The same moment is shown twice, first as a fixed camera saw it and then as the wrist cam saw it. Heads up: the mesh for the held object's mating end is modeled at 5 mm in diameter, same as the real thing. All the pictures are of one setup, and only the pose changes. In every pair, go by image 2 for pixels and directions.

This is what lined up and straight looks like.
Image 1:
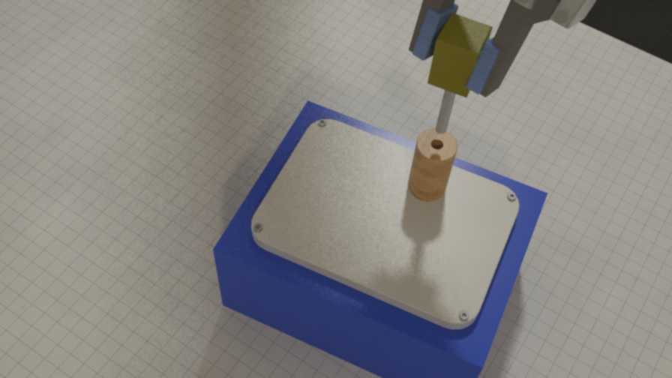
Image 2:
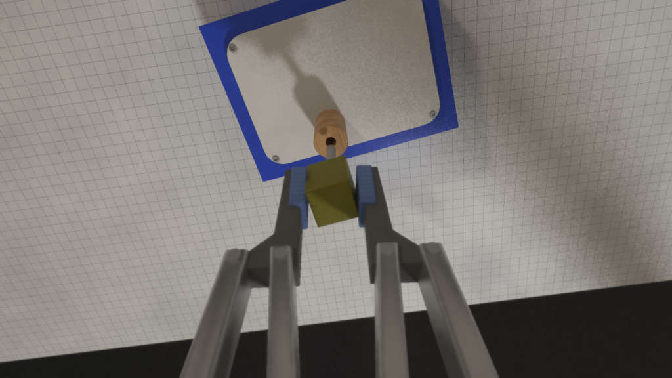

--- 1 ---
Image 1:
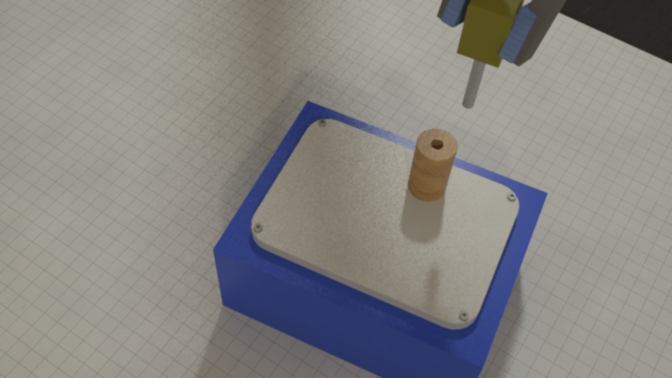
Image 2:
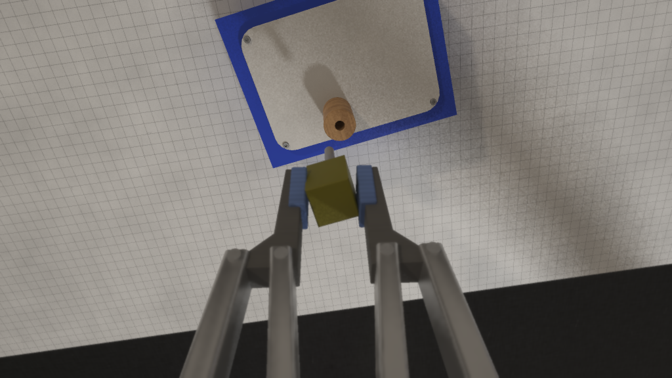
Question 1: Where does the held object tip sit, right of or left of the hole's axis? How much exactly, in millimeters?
7.6 mm left

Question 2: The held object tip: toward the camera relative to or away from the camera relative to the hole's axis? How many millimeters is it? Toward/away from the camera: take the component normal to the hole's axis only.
4.1 mm away

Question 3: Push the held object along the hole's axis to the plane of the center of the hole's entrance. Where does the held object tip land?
(327, 133)

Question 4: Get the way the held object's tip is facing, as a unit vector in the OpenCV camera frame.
[-0.05, -0.41, 0.91]

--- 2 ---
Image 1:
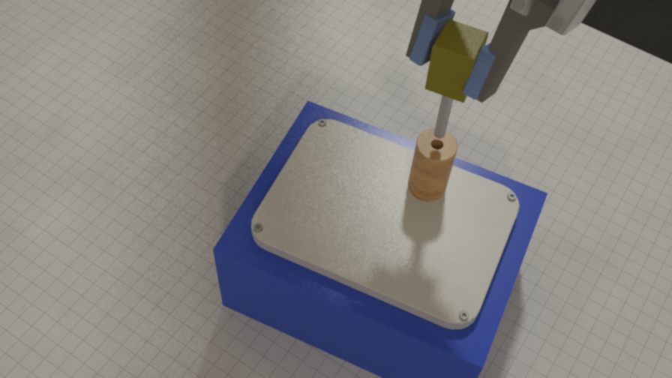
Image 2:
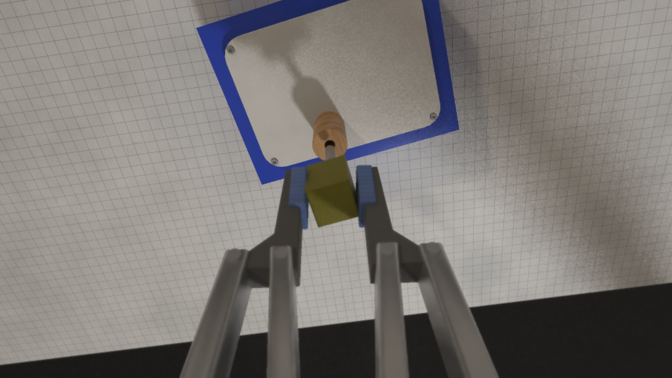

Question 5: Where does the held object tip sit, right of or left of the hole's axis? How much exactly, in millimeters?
0.0 mm

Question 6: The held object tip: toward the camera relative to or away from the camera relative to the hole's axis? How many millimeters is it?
0.3 mm toward

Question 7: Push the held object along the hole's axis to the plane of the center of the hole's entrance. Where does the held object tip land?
(329, 144)

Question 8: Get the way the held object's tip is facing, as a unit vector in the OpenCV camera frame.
[-0.04, -0.43, 0.90]

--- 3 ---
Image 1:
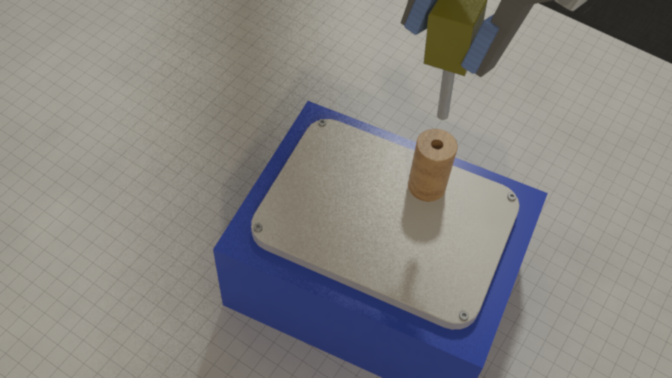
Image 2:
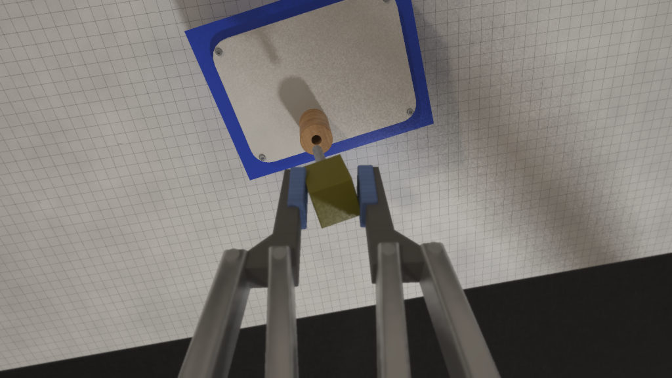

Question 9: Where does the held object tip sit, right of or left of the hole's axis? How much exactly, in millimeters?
0.4 mm left

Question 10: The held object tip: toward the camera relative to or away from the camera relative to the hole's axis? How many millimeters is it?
3.2 mm toward

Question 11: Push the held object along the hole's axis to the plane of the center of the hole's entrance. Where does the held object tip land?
(314, 134)

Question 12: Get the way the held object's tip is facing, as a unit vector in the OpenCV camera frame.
[-0.18, -0.43, 0.89]

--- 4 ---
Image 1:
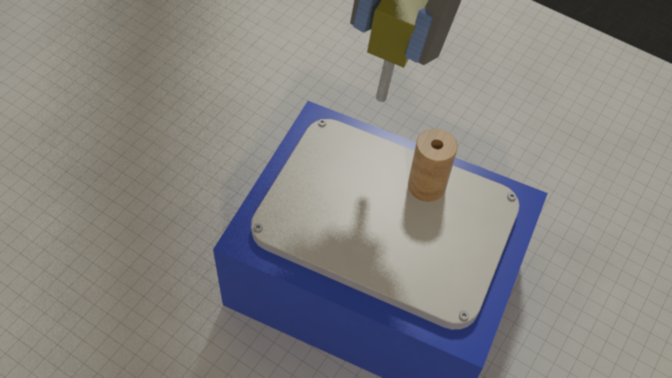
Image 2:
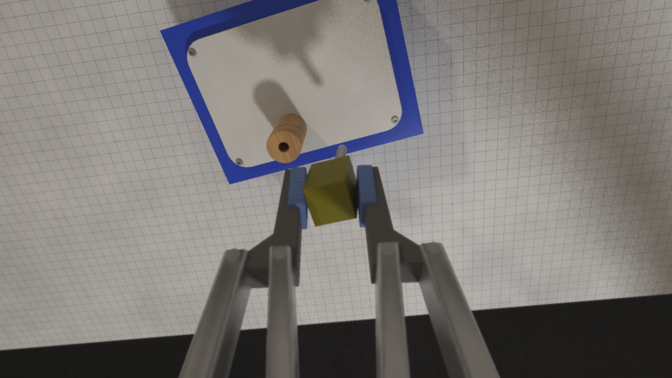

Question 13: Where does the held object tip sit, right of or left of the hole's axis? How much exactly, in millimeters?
30.2 mm right

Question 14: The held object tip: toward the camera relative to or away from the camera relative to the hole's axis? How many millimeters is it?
10.4 mm toward

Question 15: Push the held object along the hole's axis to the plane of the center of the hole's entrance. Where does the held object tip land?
(342, 143)

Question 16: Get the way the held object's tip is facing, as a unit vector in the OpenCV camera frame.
[0.09, -0.43, 0.90]

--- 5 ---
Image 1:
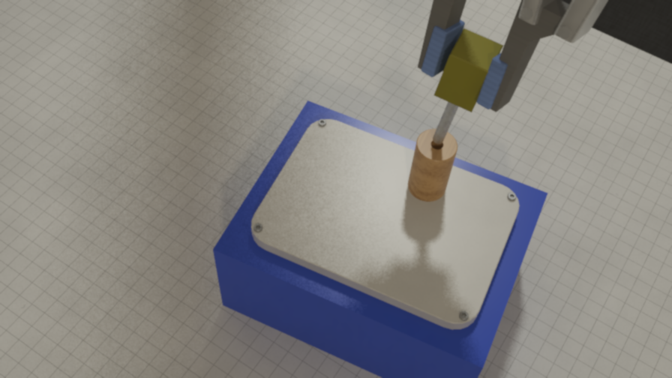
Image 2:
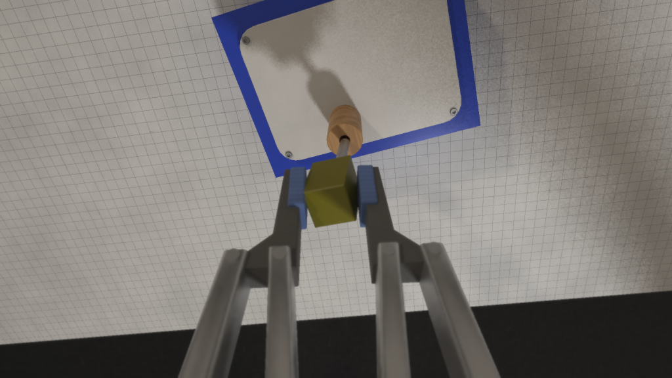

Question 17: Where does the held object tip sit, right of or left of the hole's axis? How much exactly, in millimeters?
0.2 mm right

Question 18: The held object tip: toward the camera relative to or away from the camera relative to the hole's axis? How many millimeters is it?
0.0 mm

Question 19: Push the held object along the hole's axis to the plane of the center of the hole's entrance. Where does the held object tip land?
(345, 140)

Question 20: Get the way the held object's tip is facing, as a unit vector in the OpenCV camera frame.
[0.11, -0.51, 0.86]
